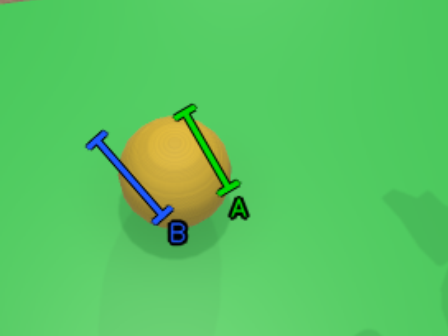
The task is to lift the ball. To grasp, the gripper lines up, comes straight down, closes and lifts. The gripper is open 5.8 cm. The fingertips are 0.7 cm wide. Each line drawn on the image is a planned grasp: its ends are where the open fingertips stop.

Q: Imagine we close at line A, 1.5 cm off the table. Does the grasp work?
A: No
